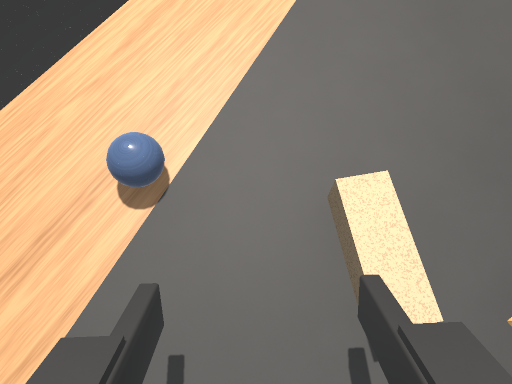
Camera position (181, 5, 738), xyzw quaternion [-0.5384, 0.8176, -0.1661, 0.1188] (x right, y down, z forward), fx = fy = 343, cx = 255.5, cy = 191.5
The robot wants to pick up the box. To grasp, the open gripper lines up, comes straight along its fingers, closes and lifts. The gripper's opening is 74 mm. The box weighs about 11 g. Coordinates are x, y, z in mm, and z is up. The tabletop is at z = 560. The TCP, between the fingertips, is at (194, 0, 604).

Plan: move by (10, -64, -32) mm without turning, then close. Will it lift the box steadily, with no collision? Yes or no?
Yes
